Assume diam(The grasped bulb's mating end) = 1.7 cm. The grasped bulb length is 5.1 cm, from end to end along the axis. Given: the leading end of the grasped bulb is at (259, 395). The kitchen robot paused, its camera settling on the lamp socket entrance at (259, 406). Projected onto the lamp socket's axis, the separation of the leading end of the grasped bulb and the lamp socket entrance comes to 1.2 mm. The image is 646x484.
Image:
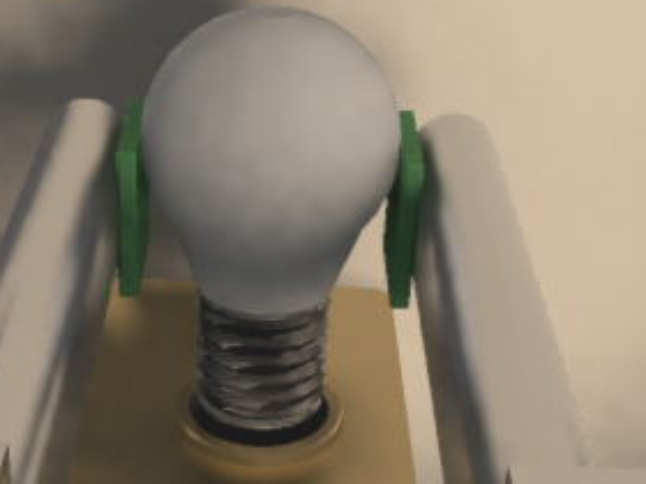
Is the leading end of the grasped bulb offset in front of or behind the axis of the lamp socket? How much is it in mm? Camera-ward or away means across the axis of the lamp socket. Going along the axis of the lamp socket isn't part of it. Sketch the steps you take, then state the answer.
Leading end at (259, 395), lamp socket at (259, 406)
Gap along the axis ≈ 1.2 mm
Pushed straight in, it lands at (259, 403)
Its miss has a component of 2.4 px away from the viewer
Scale that way ≈ 4.22 px/mm
Offset = 2.4 / 4.22 = 0.6 mm
=> Behind, 0.6 mm
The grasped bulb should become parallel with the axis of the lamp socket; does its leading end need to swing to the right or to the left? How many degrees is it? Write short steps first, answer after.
Leading end at (259, 395)
50 mm back along its center line: (275, 22)
If it were straight, that would be at (275, 22)
The difference has a component of 0.5 px to the right
At about 8.91 px/mm, that's 0.5 / 8.91 = 0.1 mm
Its rear end leans asin(0.1 / 50) = 0° that way
=> 0 degrees
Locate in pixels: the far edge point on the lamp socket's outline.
(260, 369)
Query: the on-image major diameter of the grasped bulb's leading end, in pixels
117 px
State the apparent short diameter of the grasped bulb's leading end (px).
64 px
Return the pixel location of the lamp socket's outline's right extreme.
(329, 409)
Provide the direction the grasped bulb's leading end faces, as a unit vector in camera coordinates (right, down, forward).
[-0.03, 0.87, 0.48]
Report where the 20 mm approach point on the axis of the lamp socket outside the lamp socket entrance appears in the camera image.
(264, 270)
